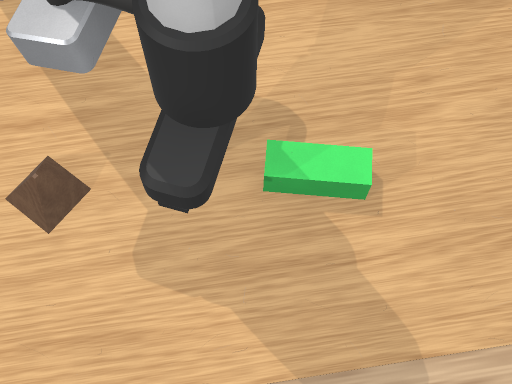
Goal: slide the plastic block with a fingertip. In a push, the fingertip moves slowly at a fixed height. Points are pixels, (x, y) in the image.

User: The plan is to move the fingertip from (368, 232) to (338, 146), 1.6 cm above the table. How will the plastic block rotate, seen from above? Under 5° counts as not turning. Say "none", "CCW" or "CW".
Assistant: CCW
